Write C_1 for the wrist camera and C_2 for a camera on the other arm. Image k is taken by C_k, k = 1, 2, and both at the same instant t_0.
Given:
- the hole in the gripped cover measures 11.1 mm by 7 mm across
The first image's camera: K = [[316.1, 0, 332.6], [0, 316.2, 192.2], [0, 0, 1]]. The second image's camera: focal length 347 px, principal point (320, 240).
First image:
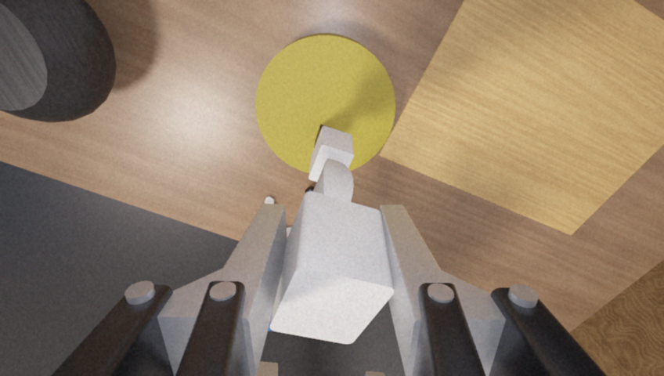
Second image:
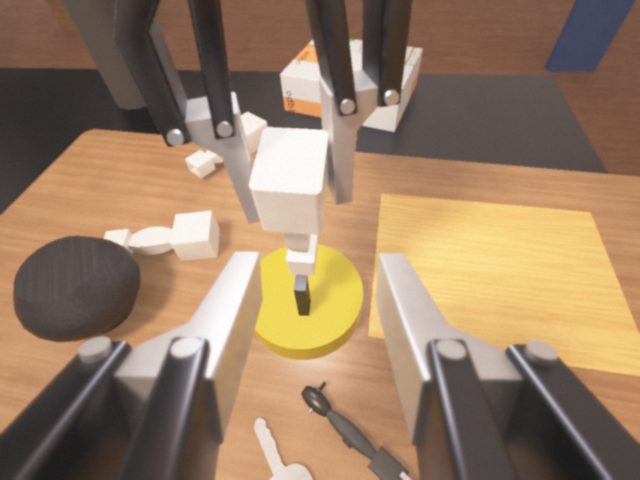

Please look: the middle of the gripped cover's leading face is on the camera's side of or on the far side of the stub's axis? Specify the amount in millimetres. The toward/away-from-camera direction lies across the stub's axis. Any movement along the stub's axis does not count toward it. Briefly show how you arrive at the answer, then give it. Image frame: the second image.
The second image: leading end at (304, 260), stub at (300, 281)
The first image: leading end at (331, 146), stub at (321, 156)
Let g be the gap along the axis, d the offset away from the second image's camera, and s the offset to the right in the second image
s ≈ 3.7 mm
In the second image it looks 11.5 mm out along the axis: 0.52 g + 0.85 d - 0.02 s = 11.5
In the first image it looks -4.8 mm out along the axis: 0.4 g - 0.92 d + 0.02 s = -4.8
Solving: g = 7.9 mm, d = 8.8 mm
Final answer: far side, 8.8 mm
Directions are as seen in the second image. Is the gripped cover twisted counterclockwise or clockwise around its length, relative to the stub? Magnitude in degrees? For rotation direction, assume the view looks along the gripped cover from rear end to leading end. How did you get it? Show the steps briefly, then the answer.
Across its leading end, its midline runs from (291, 259) to (316, 261)
Matched to the stub, that would run from (291, 259) to (316, 260)
So it's rolled about 1° clockwise
Final answer: clockwise, 1 degree
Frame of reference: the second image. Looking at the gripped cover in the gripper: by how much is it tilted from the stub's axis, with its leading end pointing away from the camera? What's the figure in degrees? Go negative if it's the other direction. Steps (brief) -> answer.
Leading end at (304, 260)
50 mm back along its center line: (297, 208)
If it were straight, that would be at (295, 195)
The difference has a component of 12.3 px towards the camera
At about 1.65 px/mm, that's 12.3 / 1.65 = 7.5 mm
Its rear end leans asin(7.5 / 50) = 9° that way, so its leading end points away from the camera
Final answer: 9
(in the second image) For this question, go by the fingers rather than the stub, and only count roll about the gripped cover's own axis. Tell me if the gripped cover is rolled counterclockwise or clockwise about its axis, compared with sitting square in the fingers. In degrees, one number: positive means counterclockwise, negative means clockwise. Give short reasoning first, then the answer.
Across its leading end, its midline runs from (291, 259) to (316, 261)
Square in the fingers, that would run from (291, 262) to (316, 257)
So it's rolled about 19° clockwise
Final answer: -19
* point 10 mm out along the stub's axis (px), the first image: (321, 165)
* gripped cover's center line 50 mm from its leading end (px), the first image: (329, 224)
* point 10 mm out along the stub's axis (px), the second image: (298, 272)
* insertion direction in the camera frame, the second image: [0.04, 0.61, 0.79]
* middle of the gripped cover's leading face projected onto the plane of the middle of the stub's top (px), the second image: (305, 267)
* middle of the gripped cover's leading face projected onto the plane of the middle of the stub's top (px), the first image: (330, 140)
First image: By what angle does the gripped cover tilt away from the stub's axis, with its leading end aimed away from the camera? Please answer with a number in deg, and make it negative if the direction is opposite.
-9
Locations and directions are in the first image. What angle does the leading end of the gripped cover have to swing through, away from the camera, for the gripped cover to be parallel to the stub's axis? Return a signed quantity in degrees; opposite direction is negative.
9
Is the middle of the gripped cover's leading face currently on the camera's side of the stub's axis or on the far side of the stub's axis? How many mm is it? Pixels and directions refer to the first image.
camera's side, 8.5 mm
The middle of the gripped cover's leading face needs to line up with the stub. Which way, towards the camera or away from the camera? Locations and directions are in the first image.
away
